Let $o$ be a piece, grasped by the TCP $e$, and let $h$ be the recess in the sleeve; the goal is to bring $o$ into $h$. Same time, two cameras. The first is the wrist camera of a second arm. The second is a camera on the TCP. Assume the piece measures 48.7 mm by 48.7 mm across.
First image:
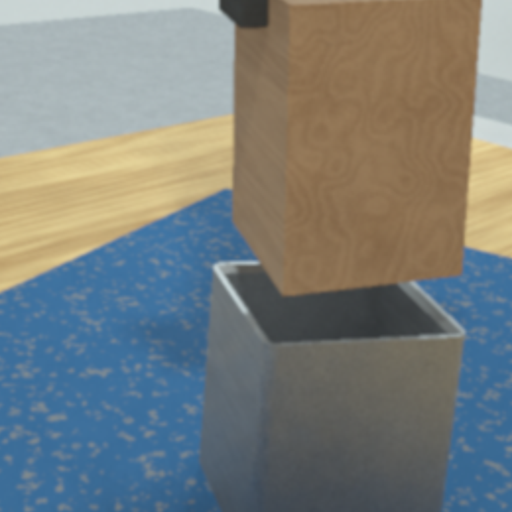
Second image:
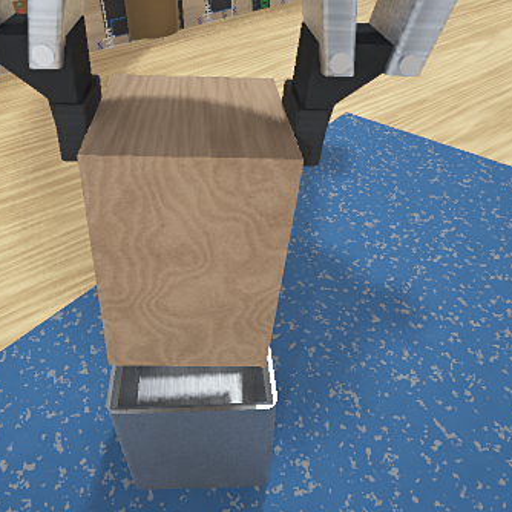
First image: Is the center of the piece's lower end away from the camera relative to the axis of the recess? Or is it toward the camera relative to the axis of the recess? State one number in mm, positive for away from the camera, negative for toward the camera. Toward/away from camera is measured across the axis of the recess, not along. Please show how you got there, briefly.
The first image: lower end at (341, 247), recess at (333, 297)
The second image: lower end at (188, 306), recess at (191, 337)
Let g be the gap along the axis, d the offset away from the first image's camera, and s the offset to the right in the first image
s ≈ 0.9 mm
In the first image it looks 13.7 mm out along the axis: 0.93 g + 0.38 d = 13.7
In the second image it looks 10.6 mm out along the axis: 0.58 g - 0.72 d + 0.38 s = 10.6
Solving: g = 15.5 mm, d = -1.8 mm
Answer: -1.8
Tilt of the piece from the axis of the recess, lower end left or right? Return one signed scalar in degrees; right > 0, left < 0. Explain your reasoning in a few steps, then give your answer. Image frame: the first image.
Lower end at (341, 247)
50 mm back along its center line: (348, 71)
If it were straight, that would be at (359, 68)
The difference has a component of 10.7 px left
At about 3.84 px/mm, that's 10.7 / 3.84 = 2.8 mm
Its upper end leans asin(2.8 / 50) = 3° that way, so its lower end points right
Answer: +3
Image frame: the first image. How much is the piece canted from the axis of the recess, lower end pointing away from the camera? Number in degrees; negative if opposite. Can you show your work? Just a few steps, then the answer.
If it were straight, the piece would be seen about 70° from end-on
It's seen about 66° from end-on
Its upper end leans 70 - 66 = 4° toward the camera, so its lower end points away from the camera
Answer: +4
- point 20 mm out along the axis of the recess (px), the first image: (340, 229)
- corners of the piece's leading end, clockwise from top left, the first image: (232, 222), (390, 206), (461, 275), (282, 296)
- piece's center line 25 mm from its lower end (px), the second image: (189, 253)
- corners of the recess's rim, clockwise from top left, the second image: (132, 289), (252, 283), (266, 398), (116, 404)
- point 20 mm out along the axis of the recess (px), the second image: (188, 302)
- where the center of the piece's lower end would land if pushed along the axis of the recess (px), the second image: (191, 333)
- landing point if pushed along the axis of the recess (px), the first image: (336, 300)
